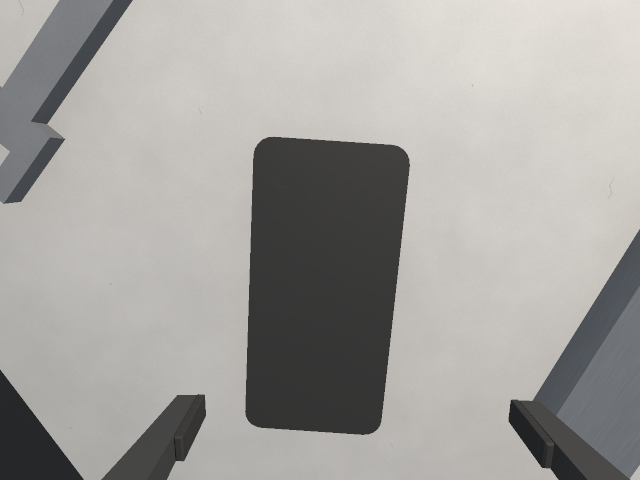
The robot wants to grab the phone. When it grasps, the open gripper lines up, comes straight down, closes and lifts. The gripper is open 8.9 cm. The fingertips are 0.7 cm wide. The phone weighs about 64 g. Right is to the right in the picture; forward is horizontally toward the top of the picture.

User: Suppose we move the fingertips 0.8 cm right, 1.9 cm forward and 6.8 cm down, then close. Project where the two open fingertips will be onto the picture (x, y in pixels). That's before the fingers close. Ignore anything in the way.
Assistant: (267, 275) and (459, 278)

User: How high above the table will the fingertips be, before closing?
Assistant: 0.6 cm

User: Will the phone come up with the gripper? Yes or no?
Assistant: No

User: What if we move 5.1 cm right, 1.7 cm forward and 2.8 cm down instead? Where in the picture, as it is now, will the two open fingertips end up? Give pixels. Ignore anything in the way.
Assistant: (367, 314) and (617, 318)

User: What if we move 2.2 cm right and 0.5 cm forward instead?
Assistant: (278, 389) and (585, 394)

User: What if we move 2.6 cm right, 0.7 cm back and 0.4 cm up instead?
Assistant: (293, 435) and (604, 441)

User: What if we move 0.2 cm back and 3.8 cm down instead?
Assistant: (236, 350) and (462, 353)

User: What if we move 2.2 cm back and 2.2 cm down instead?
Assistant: (228, 420) and (473, 424)
